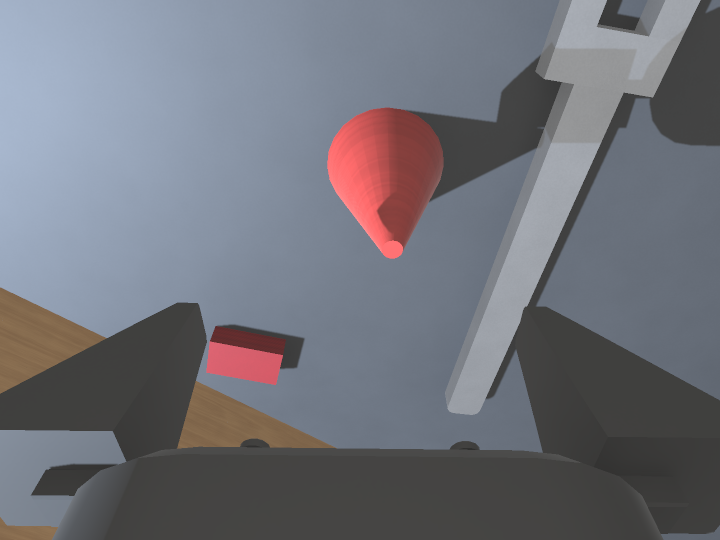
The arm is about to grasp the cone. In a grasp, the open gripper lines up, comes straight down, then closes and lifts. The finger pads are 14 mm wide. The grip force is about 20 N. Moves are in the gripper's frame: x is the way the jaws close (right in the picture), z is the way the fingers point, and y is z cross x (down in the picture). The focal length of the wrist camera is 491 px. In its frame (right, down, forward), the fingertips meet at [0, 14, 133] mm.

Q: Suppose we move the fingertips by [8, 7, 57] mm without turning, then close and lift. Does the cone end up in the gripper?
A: Yes.

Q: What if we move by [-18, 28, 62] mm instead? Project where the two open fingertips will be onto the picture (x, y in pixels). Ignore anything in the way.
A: [210, 272] and [421, 274]

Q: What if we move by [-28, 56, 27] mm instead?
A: [173, 385] and [398, 387]
